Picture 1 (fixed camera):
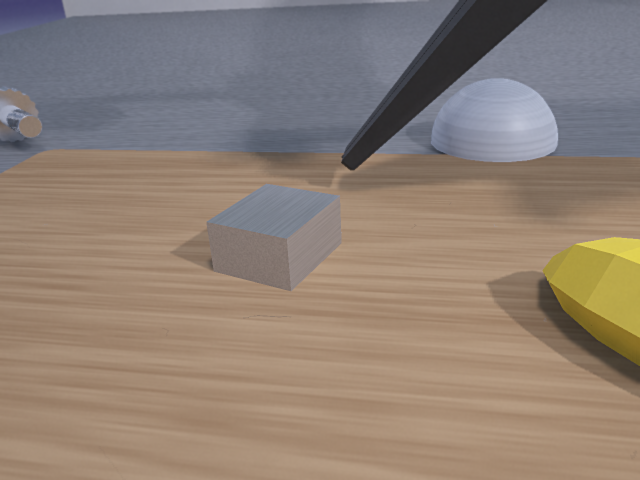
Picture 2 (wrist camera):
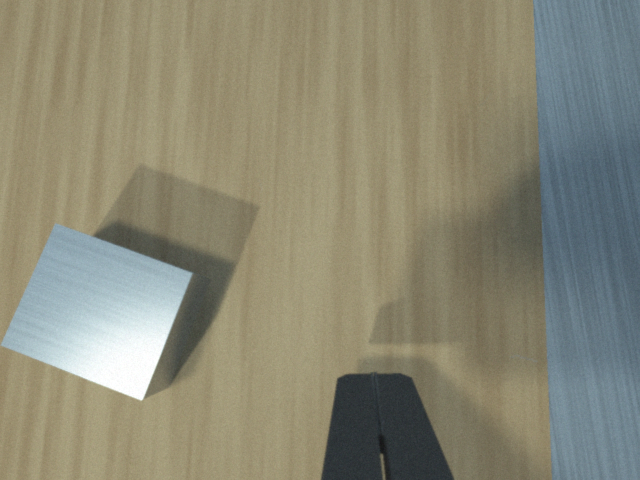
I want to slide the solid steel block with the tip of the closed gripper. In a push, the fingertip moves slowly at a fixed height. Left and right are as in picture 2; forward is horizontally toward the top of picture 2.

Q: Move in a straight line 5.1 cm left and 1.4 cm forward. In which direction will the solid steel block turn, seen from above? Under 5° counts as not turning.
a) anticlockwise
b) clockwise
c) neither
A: c

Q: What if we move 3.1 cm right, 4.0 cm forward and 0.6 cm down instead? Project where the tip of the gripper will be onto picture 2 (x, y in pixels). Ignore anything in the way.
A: [493, 209]

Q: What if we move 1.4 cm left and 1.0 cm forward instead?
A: [308, 334]
